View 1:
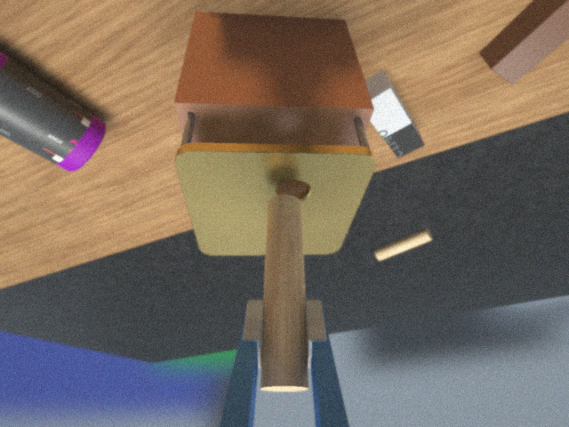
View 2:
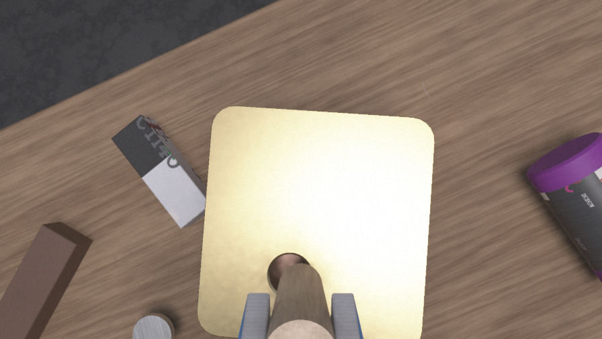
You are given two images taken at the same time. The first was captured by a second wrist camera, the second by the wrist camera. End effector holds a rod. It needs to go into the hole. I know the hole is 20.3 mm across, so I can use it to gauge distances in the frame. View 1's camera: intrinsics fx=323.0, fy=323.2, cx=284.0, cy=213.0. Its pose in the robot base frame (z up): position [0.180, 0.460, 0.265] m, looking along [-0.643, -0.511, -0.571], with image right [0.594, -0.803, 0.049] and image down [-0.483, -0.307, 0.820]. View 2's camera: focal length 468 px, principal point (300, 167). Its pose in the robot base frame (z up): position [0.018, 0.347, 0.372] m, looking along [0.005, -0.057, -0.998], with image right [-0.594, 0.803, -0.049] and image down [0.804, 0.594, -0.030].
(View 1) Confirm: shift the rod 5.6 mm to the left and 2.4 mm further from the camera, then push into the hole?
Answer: No. That move goes the wrong way. Tilt the rod's rear end 3° to the right, pivoting on its tip. Move the rod 5.6 mm to the right and 2.4 mm further from the camera. Then push it straight in.
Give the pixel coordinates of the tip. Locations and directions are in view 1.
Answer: (284, 205)
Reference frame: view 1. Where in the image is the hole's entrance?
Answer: (293, 192)
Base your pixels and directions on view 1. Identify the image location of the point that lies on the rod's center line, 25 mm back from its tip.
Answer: (284, 243)
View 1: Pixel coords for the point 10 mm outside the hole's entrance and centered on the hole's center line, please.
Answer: (294, 205)
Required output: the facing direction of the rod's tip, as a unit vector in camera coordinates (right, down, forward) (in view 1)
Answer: [0.00, -0.83, 0.56]
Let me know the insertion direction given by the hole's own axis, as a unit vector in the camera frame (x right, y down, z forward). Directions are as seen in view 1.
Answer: [-0.05, -0.82, 0.57]
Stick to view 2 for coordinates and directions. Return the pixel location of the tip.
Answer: (300, 285)
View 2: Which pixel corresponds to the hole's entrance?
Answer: (289, 275)
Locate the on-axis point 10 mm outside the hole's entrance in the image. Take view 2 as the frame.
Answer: (288, 279)
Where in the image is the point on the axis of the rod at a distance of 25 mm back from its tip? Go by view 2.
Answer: (300, 297)
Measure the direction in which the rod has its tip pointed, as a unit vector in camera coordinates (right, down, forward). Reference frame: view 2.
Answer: [0.00, 0.05, 1.00]
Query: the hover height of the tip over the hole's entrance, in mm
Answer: 10.9
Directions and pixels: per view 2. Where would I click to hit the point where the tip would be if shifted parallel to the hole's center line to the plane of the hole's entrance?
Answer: (301, 280)
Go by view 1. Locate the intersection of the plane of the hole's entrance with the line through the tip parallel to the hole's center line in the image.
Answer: (283, 190)
